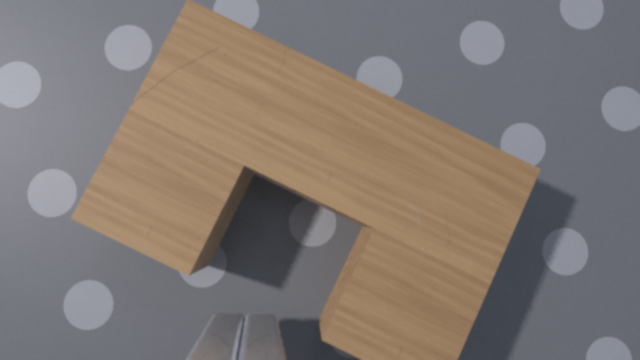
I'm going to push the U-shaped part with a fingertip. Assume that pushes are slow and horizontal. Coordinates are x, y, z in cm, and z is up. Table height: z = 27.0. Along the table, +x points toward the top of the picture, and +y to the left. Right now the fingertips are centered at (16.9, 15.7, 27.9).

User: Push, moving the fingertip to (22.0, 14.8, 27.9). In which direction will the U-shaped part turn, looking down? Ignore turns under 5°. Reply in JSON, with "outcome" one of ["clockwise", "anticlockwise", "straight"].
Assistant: {"outcome": "clockwise"}
